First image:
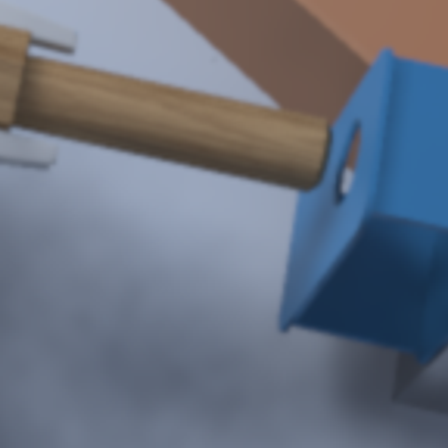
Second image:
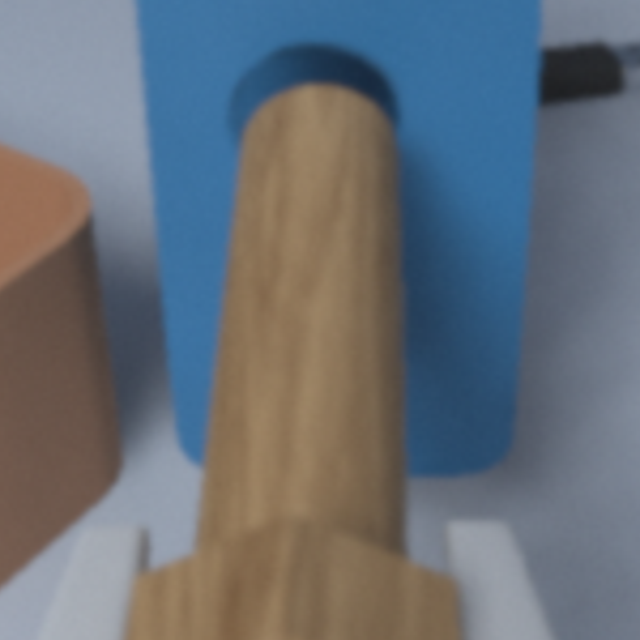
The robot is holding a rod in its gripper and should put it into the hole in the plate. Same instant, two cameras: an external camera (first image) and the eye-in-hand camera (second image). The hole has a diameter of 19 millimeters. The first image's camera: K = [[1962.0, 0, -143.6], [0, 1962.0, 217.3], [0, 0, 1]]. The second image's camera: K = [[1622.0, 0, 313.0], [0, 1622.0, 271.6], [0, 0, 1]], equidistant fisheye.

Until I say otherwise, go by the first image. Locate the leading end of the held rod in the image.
(324, 157)

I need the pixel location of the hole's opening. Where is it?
(347, 162)

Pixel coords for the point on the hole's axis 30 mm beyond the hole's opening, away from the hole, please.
(219, 134)

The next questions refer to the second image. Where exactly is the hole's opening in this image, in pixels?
(318, 122)

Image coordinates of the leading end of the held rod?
(320, 144)

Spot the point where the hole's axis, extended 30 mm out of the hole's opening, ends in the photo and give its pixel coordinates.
(311, 277)

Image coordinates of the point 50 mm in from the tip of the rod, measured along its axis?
(306, 445)

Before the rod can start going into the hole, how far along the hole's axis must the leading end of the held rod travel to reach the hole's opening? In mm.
6 mm

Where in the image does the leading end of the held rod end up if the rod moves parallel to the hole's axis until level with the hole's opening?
(321, 118)

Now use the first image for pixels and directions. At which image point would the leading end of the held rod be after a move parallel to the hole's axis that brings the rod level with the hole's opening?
(347, 163)
